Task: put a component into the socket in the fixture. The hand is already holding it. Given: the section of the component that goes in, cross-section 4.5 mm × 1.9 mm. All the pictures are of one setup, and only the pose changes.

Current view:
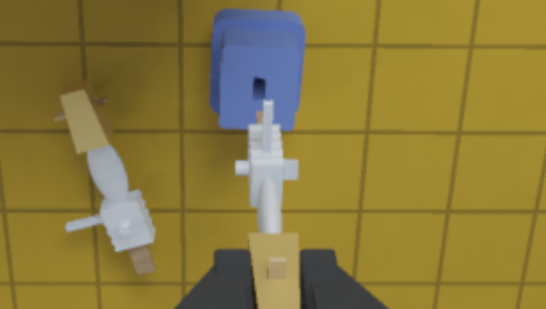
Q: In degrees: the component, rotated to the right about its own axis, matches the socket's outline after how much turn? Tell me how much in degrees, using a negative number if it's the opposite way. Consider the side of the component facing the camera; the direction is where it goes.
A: 2
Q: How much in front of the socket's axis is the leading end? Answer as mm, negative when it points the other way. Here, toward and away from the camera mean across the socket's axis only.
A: -1.3
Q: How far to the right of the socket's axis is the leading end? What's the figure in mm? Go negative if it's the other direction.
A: -0.3
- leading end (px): [261, 119]
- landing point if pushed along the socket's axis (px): [258, 95]

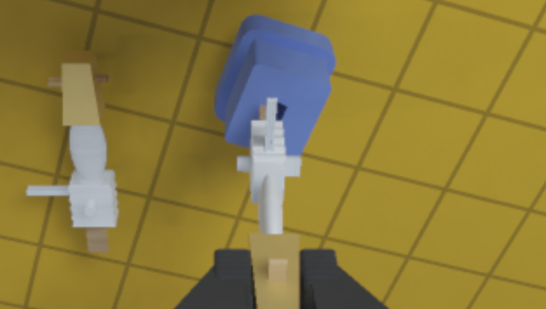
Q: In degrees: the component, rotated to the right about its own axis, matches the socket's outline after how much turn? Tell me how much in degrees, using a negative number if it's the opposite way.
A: 18
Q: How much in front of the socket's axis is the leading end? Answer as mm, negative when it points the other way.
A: 1.0
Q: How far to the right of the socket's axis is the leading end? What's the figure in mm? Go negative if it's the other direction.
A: -2.4
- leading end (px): [264, 113]
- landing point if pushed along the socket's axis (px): [263, 110]

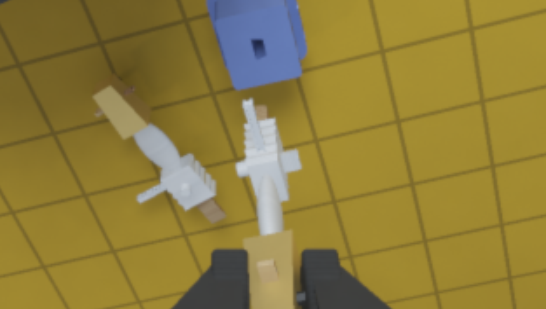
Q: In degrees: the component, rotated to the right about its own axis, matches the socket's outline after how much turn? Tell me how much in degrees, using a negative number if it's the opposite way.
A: 0
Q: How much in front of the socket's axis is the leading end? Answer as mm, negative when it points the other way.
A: 0.0
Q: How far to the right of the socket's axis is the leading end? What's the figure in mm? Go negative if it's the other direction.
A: 0.0
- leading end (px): [263, 113]
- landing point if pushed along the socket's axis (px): [259, 48]

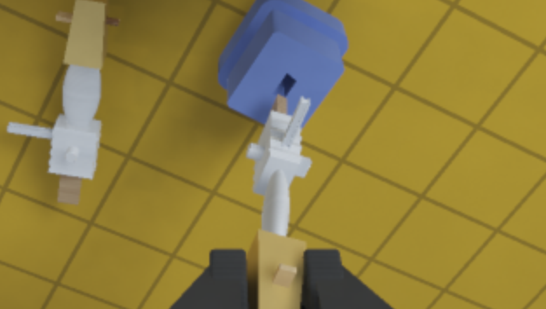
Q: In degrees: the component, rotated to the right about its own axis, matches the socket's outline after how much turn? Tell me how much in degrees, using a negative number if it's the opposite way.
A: 13
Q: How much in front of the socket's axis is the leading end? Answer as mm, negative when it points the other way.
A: -1.9
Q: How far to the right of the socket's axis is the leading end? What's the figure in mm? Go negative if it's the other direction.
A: -1.6
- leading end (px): [278, 103]
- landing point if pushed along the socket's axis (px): [277, 96]

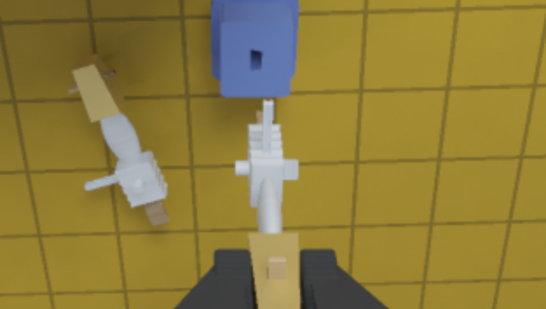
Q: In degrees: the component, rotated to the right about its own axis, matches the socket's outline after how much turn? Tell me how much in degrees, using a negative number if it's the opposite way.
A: 0
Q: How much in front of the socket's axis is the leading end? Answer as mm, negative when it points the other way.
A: 0.0
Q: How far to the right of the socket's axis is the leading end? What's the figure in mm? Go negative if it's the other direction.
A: 0.0
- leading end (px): [261, 119]
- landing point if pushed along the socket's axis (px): [256, 60]

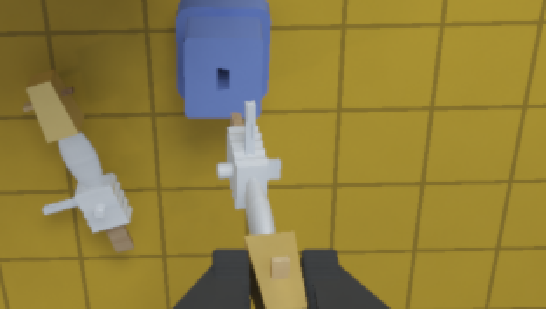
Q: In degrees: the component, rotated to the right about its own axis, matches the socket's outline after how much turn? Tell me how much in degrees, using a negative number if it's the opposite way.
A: 1
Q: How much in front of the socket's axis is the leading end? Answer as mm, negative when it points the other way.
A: -2.5
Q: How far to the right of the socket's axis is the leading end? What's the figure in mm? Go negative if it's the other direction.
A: 2.2
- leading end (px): [235, 121]
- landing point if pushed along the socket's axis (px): [234, 90]

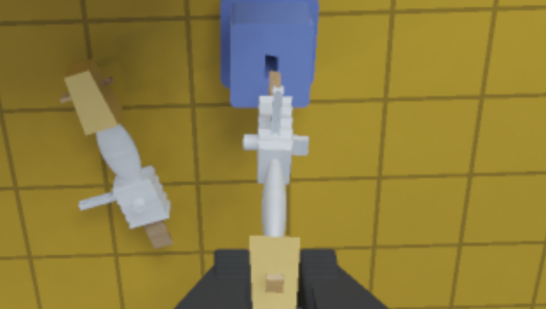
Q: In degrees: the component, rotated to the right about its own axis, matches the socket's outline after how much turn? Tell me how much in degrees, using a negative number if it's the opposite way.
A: 0
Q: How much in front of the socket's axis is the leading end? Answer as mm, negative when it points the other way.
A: 1.9
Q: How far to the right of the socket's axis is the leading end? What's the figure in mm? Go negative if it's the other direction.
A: 0.3
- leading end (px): [274, 79]
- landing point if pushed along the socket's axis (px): [272, 57]
